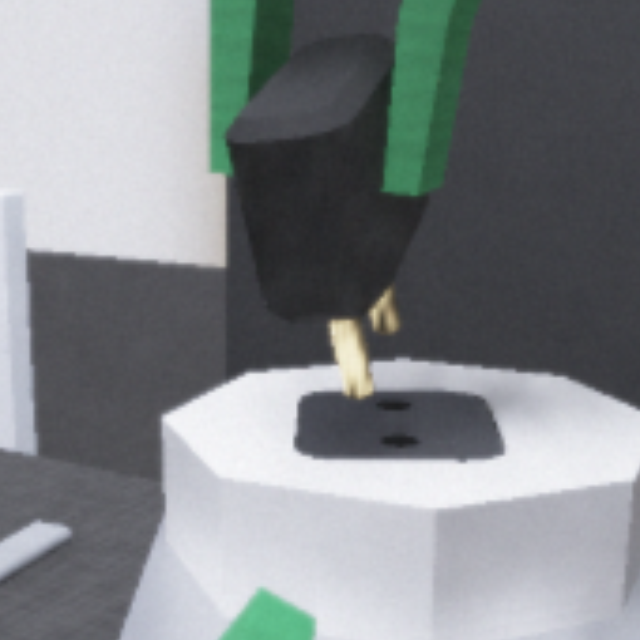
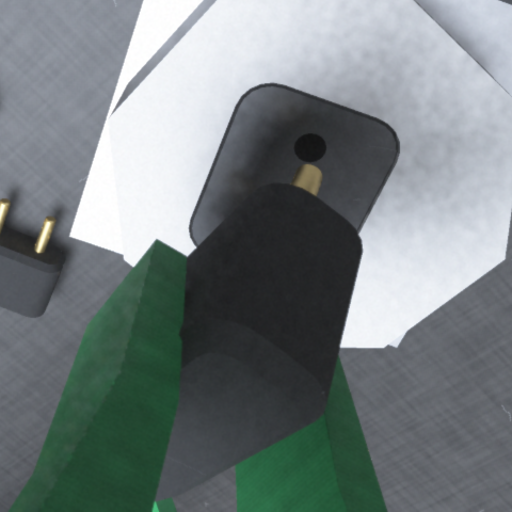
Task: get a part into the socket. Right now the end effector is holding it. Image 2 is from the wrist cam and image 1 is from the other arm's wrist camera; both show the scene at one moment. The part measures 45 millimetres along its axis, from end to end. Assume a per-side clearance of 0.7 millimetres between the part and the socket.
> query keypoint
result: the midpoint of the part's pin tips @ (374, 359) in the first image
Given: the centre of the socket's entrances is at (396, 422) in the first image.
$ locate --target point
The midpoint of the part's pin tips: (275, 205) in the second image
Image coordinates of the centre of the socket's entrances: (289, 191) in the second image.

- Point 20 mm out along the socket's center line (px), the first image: (399, 291)
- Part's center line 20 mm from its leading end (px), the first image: (350, 238)
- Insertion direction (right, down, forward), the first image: [-0.02, 0.96, 0.27]
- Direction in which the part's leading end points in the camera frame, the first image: [0.18, 0.85, 0.50]
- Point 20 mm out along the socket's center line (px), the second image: (294, 253)
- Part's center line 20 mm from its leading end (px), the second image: (240, 287)
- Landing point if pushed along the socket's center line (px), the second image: (274, 179)
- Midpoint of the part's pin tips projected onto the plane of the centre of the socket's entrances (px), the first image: (373, 419)

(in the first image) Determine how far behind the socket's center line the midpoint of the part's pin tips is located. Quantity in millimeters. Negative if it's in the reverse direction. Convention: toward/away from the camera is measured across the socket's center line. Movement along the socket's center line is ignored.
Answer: +1.2

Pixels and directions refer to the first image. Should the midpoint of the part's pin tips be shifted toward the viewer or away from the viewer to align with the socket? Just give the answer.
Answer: Toward

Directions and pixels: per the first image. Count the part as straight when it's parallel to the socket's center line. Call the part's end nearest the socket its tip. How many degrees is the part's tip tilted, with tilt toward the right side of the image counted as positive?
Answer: 11°

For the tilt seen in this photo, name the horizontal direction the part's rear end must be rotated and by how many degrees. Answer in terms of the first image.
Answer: Right, 11°

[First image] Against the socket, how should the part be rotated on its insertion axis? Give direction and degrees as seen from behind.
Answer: Anticlockwise 16°

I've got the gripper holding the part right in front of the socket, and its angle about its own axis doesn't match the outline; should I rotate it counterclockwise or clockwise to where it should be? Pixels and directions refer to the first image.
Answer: Rotate it 16° counterclockwise.

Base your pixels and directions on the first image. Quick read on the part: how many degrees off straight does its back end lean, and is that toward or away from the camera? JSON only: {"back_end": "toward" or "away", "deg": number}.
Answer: {"back_end": "toward", "deg": 15}

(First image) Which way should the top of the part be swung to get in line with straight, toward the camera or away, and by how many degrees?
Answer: Away from the camera, 15°

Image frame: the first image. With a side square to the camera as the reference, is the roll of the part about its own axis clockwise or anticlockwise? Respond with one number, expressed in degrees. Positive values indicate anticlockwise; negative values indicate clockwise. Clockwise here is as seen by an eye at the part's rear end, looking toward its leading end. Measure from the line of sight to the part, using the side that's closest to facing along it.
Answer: -18

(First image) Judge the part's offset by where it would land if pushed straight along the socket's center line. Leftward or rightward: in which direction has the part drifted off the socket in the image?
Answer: Leftward

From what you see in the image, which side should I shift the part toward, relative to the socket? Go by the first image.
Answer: The right

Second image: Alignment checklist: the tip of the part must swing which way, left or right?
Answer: left
